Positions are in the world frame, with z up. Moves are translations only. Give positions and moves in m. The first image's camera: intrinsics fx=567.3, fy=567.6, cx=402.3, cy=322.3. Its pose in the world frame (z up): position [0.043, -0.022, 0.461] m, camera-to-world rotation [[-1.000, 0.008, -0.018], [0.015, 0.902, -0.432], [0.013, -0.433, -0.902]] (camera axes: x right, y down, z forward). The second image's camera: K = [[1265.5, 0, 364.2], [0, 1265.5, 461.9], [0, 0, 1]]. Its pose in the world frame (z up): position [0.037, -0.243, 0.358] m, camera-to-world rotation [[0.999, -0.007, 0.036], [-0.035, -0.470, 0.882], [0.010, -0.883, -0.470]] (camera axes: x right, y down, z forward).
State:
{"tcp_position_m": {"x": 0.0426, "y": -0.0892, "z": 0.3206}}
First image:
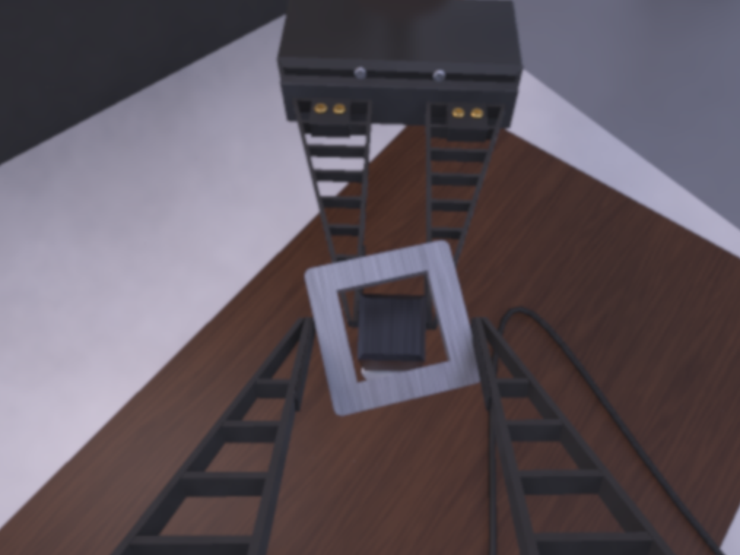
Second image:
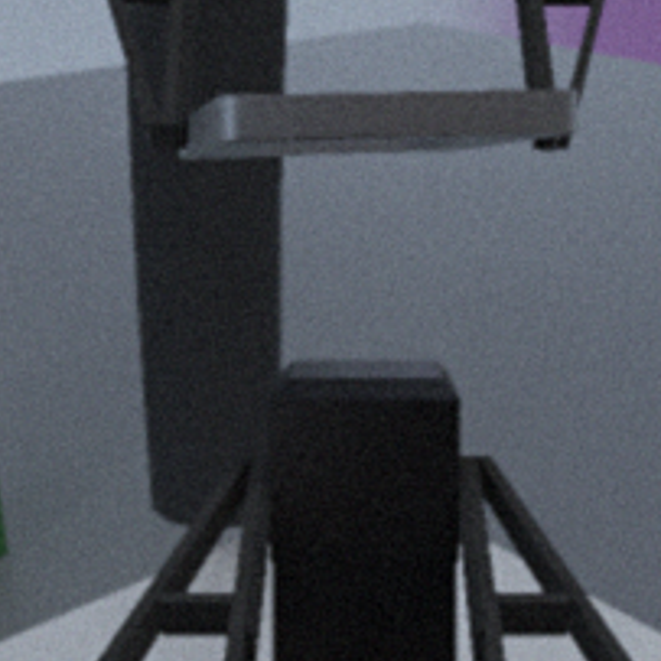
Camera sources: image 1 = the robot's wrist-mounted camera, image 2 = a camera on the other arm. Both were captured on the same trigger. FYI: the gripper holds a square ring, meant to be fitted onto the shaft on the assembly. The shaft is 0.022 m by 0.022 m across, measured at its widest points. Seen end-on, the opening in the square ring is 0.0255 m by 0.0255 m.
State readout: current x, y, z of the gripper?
{"x": 0.0426, "y": -0.0892, "z": 0.3206}
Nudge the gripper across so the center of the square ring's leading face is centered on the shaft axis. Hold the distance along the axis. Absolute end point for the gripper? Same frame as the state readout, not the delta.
{"x": 0.0427, "y": -0.0936, "z": 0.3219}
